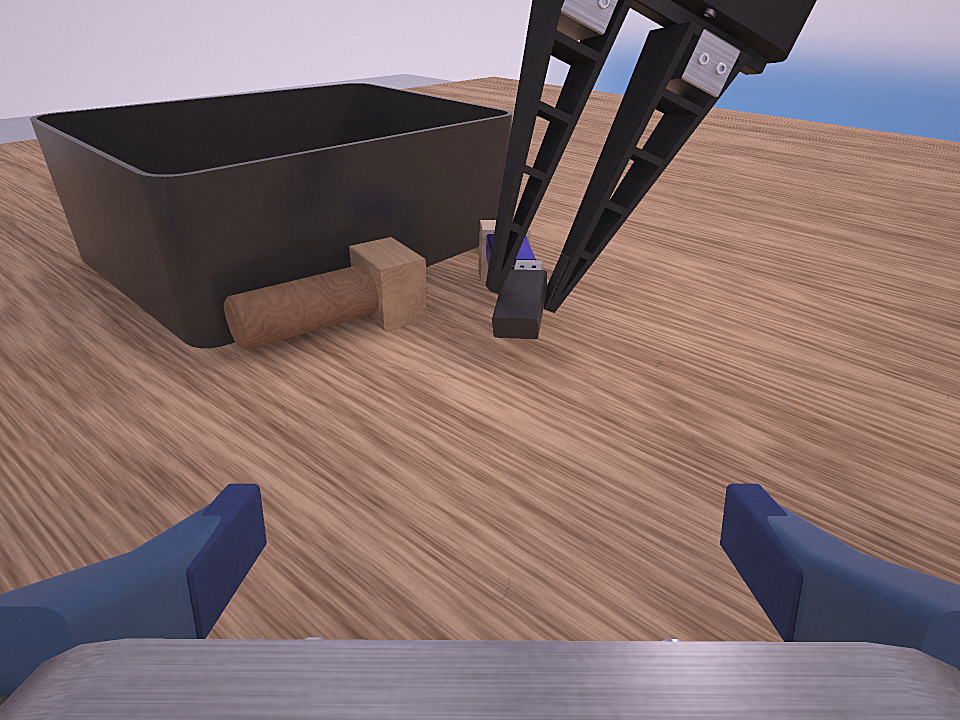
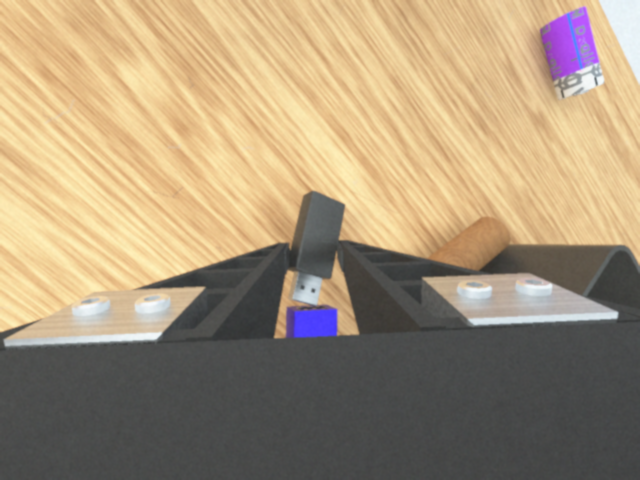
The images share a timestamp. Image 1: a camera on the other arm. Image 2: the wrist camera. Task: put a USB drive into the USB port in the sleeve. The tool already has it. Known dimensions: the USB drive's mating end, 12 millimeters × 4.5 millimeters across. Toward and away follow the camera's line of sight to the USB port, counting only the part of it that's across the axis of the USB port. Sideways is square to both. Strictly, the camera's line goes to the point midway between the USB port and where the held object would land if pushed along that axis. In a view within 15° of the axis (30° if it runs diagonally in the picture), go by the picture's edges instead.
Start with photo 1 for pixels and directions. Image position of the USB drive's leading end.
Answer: [529, 264]
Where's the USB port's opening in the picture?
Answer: [514, 271]
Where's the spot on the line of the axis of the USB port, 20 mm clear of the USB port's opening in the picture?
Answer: [520, 290]
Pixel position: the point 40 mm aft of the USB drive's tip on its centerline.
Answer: [517, 317]
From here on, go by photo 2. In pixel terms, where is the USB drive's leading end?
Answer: [302, 302]
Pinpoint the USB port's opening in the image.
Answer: [311, 307]
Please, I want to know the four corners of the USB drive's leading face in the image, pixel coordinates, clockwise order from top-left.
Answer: [287, 299], [292, 299], [317, 305], [311, 305]
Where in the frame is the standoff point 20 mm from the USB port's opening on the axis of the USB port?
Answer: [312, 262]
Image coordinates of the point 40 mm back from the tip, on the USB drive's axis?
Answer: [321, 214]
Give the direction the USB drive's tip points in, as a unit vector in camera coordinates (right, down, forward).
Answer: [-0.20, 0.94, -0.26]
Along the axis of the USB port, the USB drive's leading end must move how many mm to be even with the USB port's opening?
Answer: 3.4 mm
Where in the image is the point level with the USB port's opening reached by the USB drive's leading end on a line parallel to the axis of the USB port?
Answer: [302, 310]
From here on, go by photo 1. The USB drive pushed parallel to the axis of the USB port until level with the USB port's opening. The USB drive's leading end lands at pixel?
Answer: [528, 261]
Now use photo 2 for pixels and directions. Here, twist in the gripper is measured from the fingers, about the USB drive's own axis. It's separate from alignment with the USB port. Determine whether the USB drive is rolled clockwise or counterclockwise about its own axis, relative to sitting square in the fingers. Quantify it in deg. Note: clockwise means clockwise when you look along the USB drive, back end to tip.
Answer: counterclockwise, 31.5°
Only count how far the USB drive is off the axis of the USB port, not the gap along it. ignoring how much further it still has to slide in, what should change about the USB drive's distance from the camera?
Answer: make it farther
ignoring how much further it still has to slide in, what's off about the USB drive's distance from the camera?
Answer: it's too close
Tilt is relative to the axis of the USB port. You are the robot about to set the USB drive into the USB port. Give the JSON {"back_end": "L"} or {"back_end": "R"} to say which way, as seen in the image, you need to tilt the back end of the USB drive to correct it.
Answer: {"back_end": "L"}
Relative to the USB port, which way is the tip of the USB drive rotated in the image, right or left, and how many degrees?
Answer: Left, 10.8 degrees
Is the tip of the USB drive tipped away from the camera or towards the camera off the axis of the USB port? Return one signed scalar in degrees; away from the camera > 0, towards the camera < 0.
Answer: -14.3
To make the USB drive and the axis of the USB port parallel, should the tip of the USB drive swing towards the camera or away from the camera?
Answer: away
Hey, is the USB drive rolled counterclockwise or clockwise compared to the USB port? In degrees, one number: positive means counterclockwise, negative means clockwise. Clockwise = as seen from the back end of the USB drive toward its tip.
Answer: +7.1
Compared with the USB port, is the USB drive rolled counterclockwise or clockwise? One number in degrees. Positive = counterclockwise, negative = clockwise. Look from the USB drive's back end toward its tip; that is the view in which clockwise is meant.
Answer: +7.1
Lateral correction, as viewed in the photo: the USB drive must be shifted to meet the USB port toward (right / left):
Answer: Right
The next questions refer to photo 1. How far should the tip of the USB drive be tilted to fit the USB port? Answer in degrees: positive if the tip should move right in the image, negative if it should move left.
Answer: -17.6°
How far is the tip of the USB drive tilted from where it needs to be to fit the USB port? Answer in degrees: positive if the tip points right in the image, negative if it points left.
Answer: +17.6°
